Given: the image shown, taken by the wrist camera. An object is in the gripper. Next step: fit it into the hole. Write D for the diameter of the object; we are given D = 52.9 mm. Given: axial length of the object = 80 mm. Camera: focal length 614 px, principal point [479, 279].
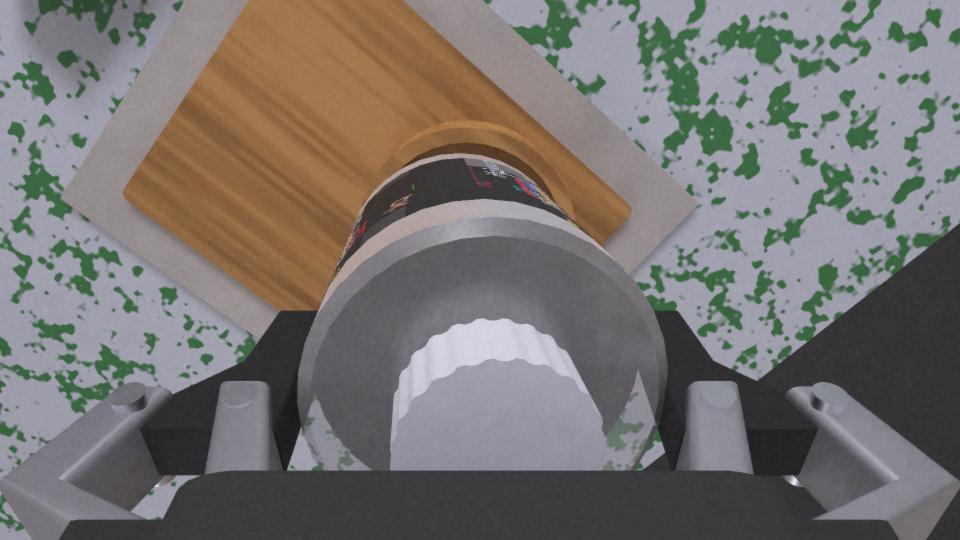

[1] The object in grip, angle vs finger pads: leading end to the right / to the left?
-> Left
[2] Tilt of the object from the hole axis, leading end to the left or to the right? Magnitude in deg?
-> Left, 6 degrees
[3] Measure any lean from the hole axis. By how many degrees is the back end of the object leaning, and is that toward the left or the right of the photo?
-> 6°, toward the right.
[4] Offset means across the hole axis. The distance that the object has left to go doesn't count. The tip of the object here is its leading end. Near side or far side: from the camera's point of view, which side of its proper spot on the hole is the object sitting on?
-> Near side
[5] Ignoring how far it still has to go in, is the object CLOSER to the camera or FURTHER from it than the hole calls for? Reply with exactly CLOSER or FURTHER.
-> CLOSER
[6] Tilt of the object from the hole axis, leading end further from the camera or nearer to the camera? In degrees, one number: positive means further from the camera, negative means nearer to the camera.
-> 1
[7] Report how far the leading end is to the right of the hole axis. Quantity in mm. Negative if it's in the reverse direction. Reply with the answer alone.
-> -1.6
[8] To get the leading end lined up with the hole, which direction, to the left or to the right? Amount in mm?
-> Right, 1.6 mm
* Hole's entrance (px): [467, 239]
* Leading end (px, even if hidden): [458, 262]
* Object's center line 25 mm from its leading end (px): [466, 298]
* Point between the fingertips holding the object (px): [479, 331]
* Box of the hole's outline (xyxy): [372, 142, 561, 325]
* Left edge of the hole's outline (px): [372, 229]
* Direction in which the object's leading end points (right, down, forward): [-0.09, -0.32, 0.94]
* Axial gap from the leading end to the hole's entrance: 28.9 mm
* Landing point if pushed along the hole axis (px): [462, 231]
